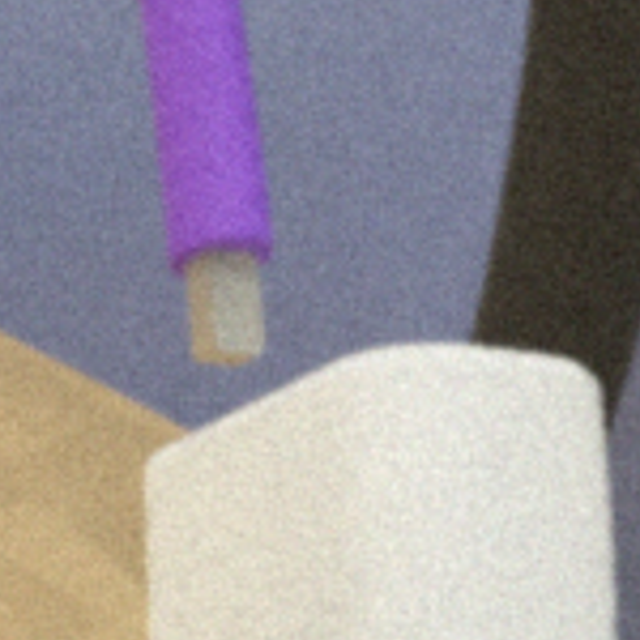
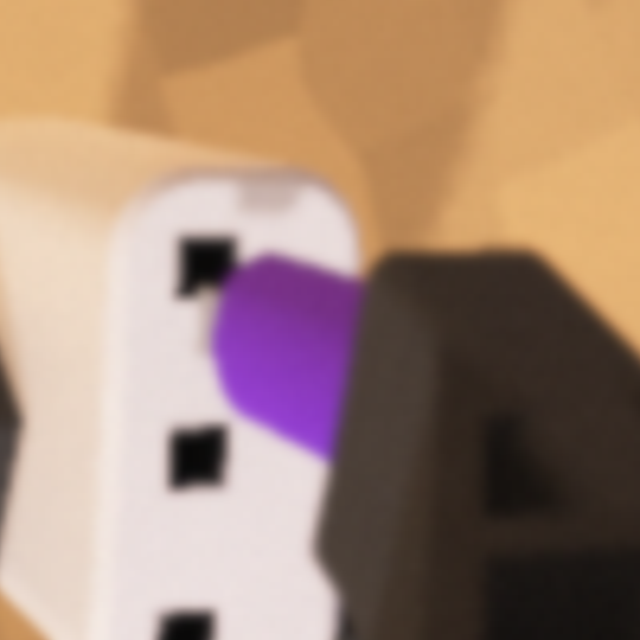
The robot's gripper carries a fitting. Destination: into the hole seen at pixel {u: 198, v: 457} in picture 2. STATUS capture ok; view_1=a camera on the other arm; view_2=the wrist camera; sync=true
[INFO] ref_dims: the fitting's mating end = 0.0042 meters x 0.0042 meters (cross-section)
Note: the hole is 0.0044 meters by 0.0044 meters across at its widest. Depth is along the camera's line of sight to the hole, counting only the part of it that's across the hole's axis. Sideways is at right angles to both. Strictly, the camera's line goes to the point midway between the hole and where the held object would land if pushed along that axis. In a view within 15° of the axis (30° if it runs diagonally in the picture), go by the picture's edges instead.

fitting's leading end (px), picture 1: (229, 358)
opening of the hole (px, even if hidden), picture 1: (317, 415)
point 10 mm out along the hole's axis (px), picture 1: (304, 274)
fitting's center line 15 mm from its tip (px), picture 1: (211, 172)
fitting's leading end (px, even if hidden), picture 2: (223, 319)
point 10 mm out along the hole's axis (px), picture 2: (249, 489)
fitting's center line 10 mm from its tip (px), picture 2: (280, 343)
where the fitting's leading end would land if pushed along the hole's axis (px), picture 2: (189, 305)
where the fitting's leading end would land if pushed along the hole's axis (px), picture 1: (234, 444)
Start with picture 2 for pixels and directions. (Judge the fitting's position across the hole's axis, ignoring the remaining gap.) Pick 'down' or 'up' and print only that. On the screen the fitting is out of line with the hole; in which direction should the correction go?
down
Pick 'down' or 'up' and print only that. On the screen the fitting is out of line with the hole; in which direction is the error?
up
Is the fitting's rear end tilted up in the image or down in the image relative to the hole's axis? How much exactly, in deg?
0 degrees
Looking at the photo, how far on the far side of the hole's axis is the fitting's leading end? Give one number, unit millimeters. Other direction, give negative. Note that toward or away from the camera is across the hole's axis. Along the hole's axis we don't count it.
-5.9
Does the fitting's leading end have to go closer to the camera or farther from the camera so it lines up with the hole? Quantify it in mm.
5.9 mm farther
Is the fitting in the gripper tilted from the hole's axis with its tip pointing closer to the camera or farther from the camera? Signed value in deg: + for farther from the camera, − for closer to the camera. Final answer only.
0
